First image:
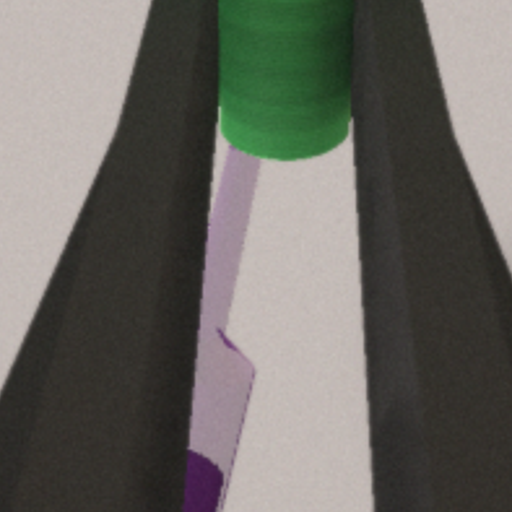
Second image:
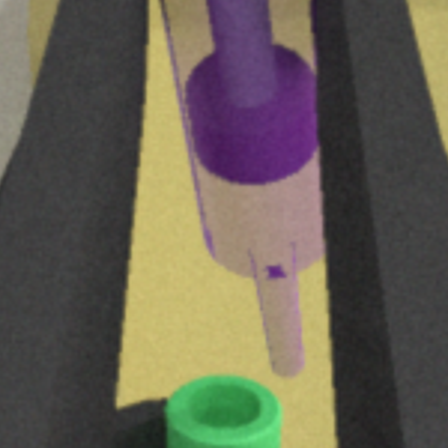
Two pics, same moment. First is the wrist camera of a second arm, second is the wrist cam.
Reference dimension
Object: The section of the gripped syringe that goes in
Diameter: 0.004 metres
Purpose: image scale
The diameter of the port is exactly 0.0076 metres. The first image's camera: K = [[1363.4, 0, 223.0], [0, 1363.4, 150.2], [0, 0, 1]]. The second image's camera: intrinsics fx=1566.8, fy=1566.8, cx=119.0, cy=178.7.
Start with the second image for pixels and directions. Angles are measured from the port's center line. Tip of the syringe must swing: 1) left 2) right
1
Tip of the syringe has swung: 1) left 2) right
2
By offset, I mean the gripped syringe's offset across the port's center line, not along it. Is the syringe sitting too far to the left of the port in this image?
No
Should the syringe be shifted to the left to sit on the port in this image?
Yes
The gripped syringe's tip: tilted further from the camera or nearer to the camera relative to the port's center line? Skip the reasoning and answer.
Further
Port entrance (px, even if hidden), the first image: (284, 129)
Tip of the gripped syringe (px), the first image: (246, 149)
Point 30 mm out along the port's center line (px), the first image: (280, 389)
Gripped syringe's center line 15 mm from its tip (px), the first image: (212, 297)
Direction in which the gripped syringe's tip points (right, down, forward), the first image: [0.21, -0.95, -0.22]
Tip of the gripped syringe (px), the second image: (287, 364)
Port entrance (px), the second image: (224, 405)
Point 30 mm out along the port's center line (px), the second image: (228, 138)
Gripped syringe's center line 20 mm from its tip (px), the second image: (270, 238)
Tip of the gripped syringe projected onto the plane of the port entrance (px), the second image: (285, 406)
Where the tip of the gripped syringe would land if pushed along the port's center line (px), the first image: (246, 101)
